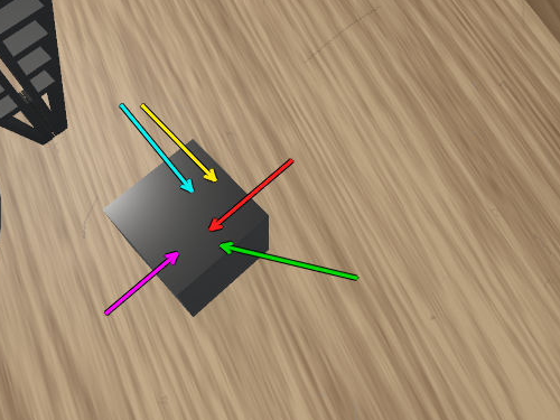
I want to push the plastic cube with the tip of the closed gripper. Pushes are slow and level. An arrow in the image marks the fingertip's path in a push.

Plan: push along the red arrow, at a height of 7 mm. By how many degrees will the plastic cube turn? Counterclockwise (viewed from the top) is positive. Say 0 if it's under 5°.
0
